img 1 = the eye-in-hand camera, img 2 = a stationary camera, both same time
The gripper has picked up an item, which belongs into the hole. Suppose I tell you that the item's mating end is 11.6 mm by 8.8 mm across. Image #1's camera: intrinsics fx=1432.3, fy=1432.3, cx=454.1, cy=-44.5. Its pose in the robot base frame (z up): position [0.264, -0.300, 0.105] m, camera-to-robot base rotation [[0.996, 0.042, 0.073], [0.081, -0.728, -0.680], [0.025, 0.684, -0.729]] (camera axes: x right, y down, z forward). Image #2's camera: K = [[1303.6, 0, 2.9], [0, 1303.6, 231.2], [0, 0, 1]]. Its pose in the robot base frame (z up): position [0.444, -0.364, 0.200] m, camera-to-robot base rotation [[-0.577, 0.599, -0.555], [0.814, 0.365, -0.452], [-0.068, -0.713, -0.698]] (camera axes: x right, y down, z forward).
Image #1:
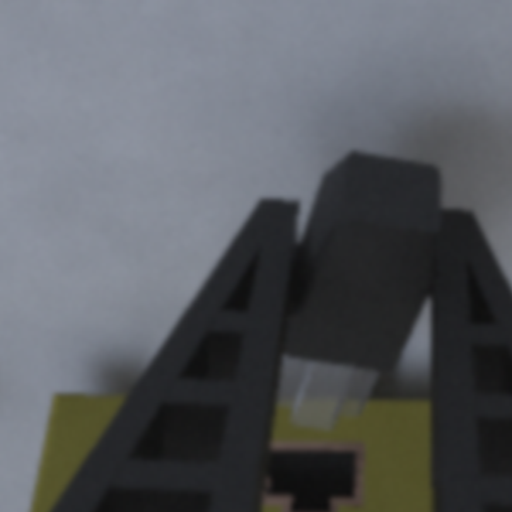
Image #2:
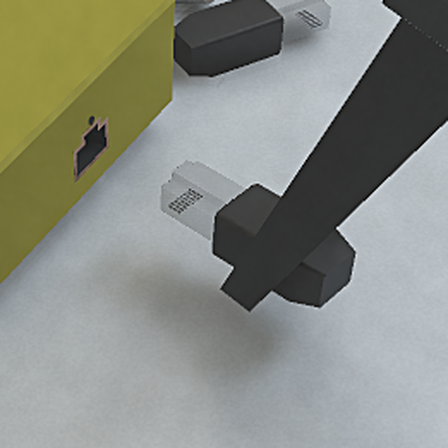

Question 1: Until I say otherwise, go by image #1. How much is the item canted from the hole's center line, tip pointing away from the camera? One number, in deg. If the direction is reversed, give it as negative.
0

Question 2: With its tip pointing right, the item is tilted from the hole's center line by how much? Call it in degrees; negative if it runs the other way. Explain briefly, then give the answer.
Tip at [314, 387]
30 mm back along its center line: [369, 250]
If it were straight, that would be at [318, 246]
The difference has a component of 51.1 px right
At about 9.0 px/mm, that's 51.1 / 9.0 = 5.7 mm
Its tail end leans asin(5.7 / 30) = 11° that way, so its tip points left
Final answer: -11
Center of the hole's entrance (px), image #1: [312, 473]
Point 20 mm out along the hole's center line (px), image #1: [314, 396]
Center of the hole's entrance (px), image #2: [91, 149]
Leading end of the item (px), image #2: [178, 184]
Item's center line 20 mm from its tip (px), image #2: [252, 229]
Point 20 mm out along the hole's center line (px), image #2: [170, 181]
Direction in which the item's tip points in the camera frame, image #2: [-0.69, -0.47, 0.55]
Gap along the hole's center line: 21.9 mm
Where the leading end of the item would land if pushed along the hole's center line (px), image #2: [91, 150]
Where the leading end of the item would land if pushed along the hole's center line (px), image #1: [312, 472]

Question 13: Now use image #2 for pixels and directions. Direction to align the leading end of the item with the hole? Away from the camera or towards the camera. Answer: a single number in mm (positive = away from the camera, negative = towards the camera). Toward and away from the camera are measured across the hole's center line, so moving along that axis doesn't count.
-0.1

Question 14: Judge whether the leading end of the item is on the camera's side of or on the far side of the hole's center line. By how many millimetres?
0.1 mm to the far side
